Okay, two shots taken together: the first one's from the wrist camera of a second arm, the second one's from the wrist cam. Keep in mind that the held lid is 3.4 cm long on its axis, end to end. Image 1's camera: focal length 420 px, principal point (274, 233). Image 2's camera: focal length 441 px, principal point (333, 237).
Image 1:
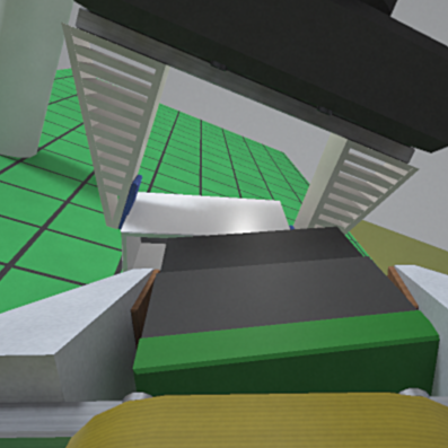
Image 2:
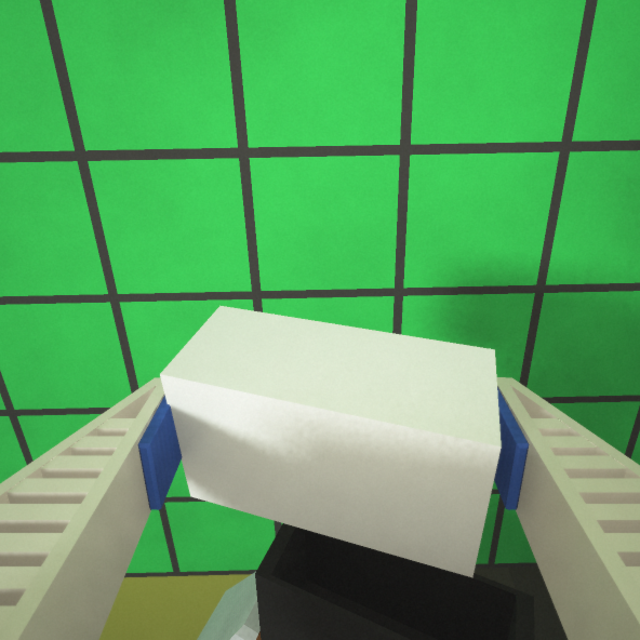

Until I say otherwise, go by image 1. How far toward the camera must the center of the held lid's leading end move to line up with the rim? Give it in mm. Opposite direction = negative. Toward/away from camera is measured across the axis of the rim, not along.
5.2

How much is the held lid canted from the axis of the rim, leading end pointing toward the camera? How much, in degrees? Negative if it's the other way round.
-6

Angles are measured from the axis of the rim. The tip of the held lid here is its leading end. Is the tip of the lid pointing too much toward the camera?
No

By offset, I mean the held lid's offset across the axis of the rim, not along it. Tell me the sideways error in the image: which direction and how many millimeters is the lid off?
Left, 15.2 mm

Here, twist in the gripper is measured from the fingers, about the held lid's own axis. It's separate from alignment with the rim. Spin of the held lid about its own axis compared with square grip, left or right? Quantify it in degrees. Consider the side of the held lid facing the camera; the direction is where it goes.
16° left

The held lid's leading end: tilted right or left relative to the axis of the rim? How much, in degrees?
2° left

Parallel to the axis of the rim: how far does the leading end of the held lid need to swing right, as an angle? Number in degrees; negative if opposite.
2

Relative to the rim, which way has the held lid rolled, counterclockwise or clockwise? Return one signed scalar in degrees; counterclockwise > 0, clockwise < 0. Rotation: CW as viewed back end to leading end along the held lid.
7

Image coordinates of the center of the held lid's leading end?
(208, 263)

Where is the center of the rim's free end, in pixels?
(255, 257)

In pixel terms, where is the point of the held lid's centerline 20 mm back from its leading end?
(208, 236)

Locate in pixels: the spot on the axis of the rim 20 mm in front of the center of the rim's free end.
(248, 234)

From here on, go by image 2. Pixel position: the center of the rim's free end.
(391, 584)

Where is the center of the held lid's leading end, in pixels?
(334, 484)

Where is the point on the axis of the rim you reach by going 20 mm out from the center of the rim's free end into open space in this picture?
(395, 509)

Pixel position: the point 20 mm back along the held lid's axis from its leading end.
(333, 416)

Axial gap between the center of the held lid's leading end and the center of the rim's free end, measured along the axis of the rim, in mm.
12.8 mm

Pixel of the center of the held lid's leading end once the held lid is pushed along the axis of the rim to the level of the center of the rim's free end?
(335, 527)

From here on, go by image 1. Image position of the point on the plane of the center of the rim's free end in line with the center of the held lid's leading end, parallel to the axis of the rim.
(209, 280)

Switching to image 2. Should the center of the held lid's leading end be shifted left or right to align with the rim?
Right

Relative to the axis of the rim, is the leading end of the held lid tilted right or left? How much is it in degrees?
0°

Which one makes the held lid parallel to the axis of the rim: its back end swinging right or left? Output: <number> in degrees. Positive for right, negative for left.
0
